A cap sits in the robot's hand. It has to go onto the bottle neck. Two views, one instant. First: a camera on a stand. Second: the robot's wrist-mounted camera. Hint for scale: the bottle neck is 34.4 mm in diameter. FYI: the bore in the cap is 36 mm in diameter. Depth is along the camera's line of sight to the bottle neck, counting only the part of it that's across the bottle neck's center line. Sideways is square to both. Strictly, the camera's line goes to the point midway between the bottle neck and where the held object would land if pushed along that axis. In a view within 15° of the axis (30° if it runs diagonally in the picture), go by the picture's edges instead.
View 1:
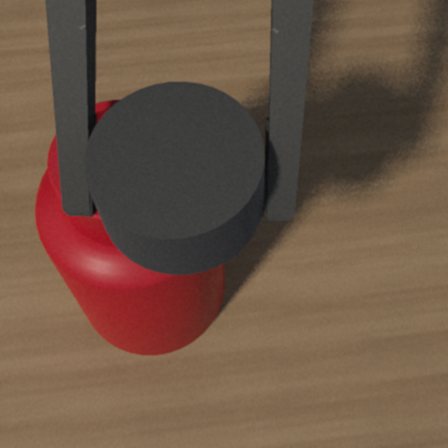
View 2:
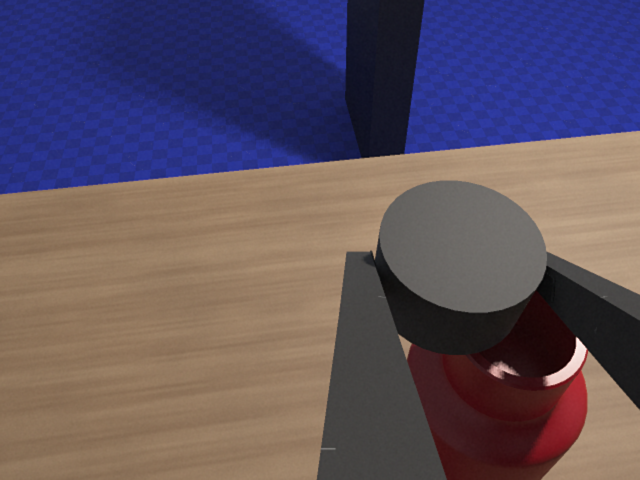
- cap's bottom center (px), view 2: (445, 287)
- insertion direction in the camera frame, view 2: [0.00, 0.65, 0.76]
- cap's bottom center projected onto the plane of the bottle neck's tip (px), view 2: (444, 290)
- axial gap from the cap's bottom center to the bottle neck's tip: 1.2 mm
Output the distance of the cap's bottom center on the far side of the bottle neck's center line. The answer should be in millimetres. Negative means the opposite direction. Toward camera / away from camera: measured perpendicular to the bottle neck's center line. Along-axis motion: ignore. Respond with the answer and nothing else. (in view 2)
2.3
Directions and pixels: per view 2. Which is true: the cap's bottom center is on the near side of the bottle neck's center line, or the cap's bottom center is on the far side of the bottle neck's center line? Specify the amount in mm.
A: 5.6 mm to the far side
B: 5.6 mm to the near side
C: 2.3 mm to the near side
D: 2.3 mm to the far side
D
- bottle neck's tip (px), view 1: (114, 156)
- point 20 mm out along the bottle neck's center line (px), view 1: (102, 117)
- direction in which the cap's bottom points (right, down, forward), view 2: [-0.03, 0.62, 0.79]
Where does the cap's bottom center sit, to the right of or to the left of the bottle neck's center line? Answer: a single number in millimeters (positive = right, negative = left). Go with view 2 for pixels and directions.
-21.5
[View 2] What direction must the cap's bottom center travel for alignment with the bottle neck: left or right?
right
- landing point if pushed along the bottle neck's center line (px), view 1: (183, 200)
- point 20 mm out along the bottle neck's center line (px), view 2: (543, 282)
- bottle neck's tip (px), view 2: (520, 327)
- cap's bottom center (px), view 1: (182, 198)
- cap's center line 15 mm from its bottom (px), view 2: (456, 255)
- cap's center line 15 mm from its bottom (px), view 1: (176, 169)
